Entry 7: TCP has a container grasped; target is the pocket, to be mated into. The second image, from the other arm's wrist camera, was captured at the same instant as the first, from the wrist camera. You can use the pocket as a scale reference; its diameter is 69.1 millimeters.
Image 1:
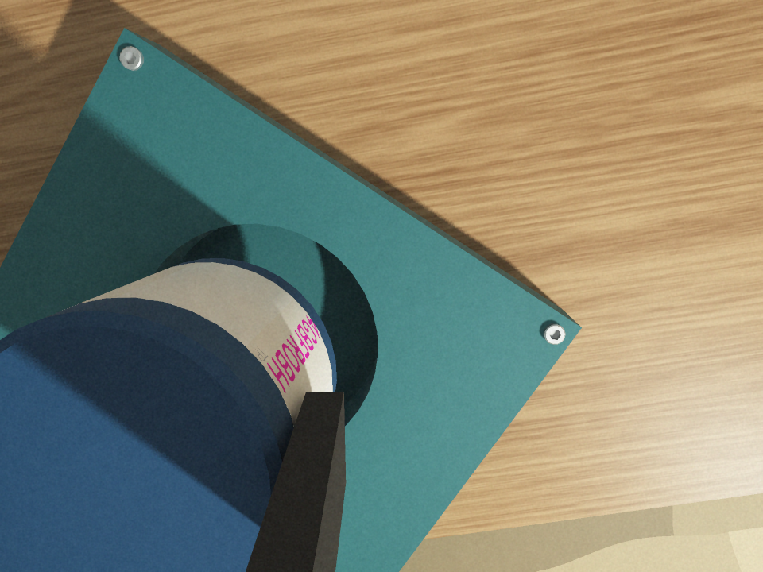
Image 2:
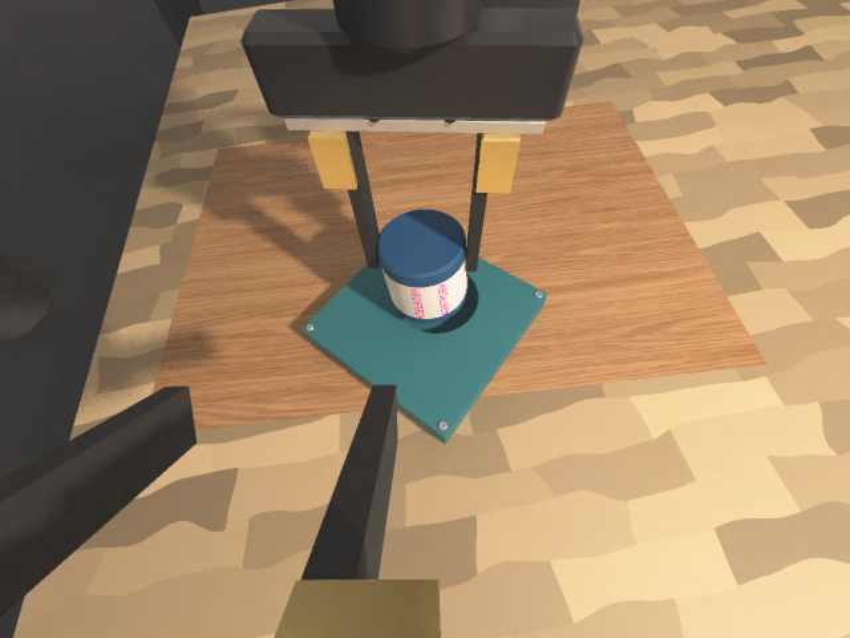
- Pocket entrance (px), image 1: x=255, y=345
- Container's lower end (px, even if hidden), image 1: x=225, y=369
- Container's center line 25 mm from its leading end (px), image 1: x=189, y=405
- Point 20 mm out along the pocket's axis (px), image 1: x=236, y=369
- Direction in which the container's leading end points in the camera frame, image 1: [0.07, -0.19, 0.98]
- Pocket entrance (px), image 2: x=436, y=296
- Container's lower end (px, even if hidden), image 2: x=428, y=292
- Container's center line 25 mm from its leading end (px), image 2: x=425, y=273
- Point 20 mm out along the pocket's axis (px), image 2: x=435, y=282
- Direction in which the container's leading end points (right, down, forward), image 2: [0.10, 0.50, 0.86]
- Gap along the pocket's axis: 1.12 cm
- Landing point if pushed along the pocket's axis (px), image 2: x=429, y=299
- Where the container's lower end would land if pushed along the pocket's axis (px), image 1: x=236, y=356

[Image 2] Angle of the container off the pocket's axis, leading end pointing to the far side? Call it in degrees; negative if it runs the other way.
-1

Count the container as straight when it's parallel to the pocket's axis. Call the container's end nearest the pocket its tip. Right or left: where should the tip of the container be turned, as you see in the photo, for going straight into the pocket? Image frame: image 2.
left

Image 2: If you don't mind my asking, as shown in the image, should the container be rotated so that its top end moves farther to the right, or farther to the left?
Its top end should move 2° farther to the right.

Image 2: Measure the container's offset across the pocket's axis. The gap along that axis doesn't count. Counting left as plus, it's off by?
6.0 mm

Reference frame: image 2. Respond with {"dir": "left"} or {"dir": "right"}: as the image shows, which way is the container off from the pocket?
{"dir": "left"}

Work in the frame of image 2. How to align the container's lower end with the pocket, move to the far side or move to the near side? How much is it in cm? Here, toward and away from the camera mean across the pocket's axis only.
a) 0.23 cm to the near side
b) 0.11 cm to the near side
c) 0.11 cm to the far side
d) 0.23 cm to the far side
d

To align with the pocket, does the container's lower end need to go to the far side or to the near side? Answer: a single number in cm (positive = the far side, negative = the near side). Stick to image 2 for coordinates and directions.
+0.23

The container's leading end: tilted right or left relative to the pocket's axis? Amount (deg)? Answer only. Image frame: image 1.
2 deg right

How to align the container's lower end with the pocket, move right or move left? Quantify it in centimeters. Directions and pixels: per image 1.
0.56 cm right

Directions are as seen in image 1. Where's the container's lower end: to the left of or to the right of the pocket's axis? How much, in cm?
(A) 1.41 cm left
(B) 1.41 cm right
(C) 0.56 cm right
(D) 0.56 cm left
D
